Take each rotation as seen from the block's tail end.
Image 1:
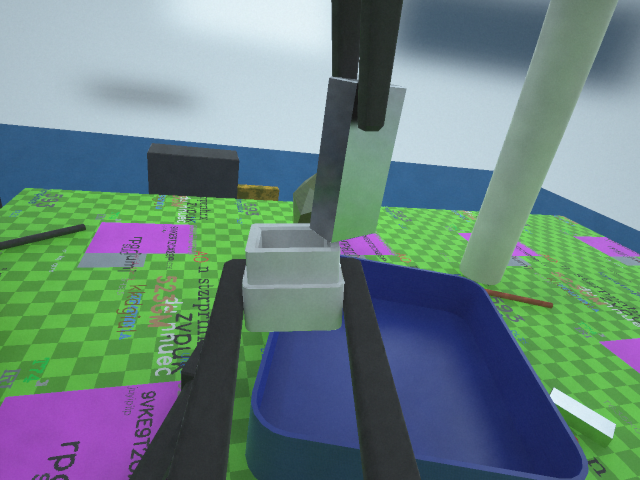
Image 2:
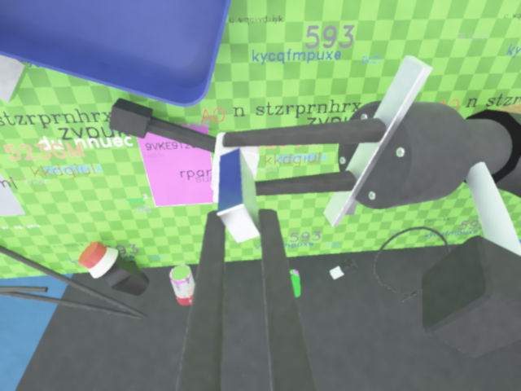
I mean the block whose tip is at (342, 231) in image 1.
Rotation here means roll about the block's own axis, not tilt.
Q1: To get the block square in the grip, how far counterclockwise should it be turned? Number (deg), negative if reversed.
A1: -22.7

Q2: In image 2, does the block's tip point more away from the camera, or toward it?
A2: Away
